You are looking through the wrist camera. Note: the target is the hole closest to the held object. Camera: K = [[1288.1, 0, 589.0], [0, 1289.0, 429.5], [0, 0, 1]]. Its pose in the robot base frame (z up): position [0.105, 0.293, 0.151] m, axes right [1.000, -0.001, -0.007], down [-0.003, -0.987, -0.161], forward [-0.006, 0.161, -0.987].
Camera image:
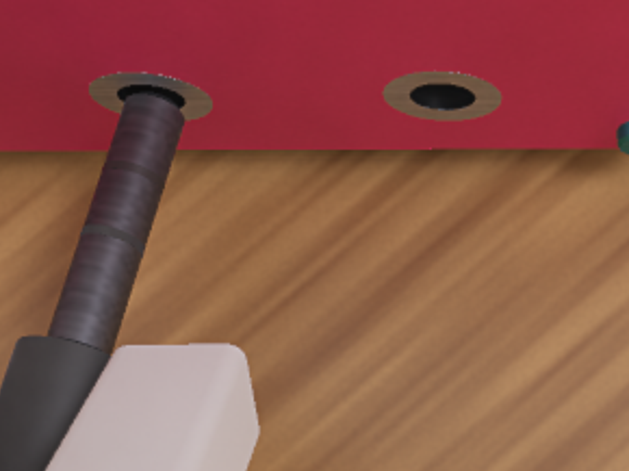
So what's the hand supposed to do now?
Swing the held object's rear end 12° to the right and 6° away from the viewer, pivoting on its tip. Move the held object 0.7 mm to the left. Then slide it straight in.
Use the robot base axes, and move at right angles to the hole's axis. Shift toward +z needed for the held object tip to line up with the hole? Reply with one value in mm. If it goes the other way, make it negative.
0.0
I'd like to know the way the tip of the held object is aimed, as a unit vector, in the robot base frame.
[0.17, 0.97, -0.17]
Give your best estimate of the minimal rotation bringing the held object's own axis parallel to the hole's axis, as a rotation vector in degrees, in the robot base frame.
[10, 0, 10]
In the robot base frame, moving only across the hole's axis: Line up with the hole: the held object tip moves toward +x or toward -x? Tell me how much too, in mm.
-x, 0.7 mm
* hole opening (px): (151, 97)
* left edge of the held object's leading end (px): (136, 97)
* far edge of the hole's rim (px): (150, 110)
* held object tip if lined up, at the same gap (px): (151, 104)
